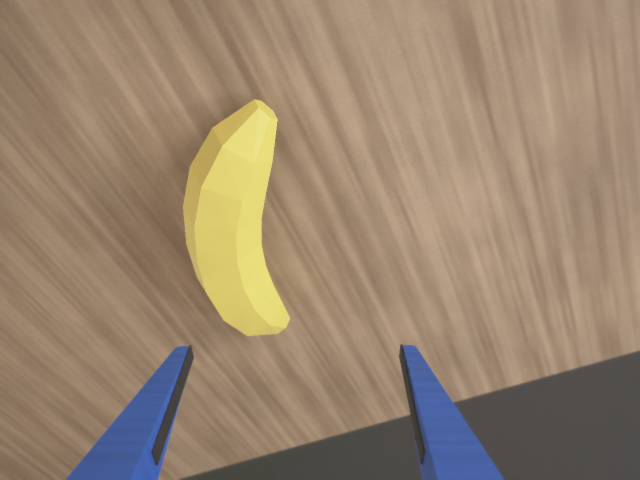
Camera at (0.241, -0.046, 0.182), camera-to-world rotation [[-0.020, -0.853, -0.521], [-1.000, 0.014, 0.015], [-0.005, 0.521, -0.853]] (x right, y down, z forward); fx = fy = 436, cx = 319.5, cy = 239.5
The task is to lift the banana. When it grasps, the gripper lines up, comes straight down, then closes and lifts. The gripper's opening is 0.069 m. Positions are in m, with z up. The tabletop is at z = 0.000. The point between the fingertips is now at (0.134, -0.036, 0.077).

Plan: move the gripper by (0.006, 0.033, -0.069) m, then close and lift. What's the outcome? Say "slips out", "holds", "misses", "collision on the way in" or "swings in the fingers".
holds

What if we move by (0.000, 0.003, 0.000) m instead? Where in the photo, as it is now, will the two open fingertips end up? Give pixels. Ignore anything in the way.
(183, 351) and (390, 350)

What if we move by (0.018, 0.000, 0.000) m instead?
(183, 310) and (403, 309)

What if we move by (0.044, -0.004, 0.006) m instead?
(174, 250) and (431, 248)
